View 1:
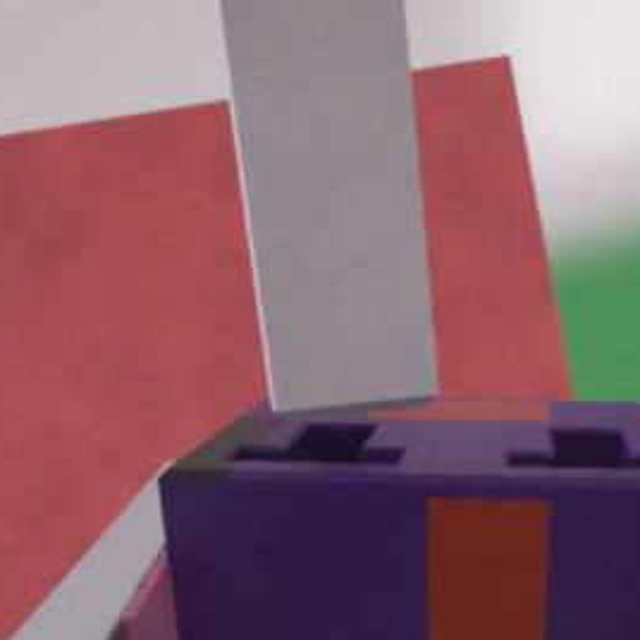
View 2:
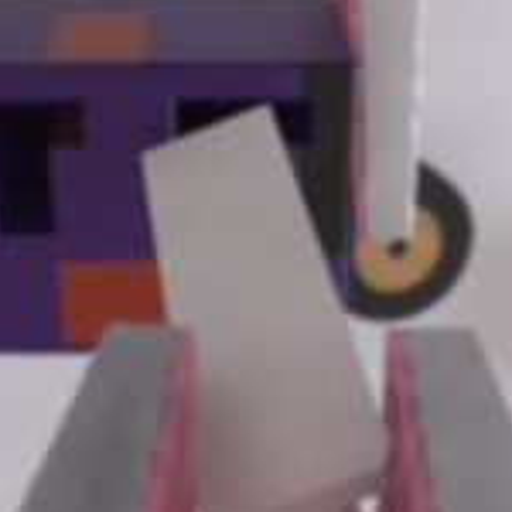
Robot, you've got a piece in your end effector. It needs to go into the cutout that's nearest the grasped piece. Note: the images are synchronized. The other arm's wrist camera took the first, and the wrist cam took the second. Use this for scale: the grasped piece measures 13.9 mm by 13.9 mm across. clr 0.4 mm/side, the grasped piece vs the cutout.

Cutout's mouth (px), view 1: (326, 441)
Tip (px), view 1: (347, 408)
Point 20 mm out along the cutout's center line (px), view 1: (314, 206)
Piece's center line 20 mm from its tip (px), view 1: (319, 171)
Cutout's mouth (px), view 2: (244, 169)
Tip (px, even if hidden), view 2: (226, 183)
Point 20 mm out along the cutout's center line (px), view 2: (251, 242)
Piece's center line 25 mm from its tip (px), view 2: (258, 303)
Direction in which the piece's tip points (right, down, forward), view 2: [-0.14, -0.63, 0.77]
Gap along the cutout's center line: 3.0 mm
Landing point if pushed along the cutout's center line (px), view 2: (225, 173)
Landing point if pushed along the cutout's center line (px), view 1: (348, 440)
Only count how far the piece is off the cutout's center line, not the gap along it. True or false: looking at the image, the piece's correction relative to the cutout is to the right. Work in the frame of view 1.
False
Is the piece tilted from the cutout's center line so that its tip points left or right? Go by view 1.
Right
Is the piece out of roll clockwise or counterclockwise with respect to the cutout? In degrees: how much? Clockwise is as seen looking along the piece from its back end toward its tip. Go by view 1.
Counterclockwise, 20°
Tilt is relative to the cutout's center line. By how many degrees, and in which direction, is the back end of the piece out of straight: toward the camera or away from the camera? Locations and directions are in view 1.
6°, away from the camera
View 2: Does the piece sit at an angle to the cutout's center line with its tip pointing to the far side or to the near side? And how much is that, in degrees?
Near side, 6°
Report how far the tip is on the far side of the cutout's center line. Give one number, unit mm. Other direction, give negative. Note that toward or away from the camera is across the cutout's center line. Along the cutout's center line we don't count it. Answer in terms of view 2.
0.2
